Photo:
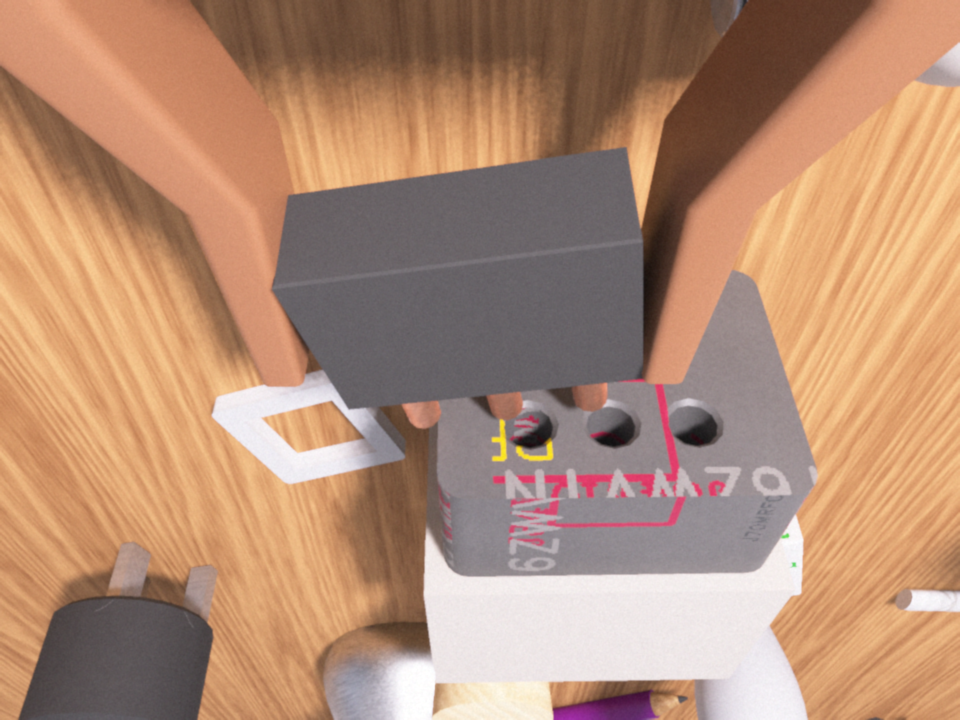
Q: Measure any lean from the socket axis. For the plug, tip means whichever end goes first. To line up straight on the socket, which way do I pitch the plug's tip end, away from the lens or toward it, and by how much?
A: Toward the lens, 8.1°

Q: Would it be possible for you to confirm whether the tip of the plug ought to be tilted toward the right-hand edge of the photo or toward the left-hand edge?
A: It ought to be tilted toward the left-hand edge.

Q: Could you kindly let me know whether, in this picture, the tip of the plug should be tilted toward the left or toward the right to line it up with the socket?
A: The tip should be tilted toward the left.

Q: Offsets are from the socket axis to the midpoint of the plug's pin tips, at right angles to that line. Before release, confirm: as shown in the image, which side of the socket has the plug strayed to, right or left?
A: Left
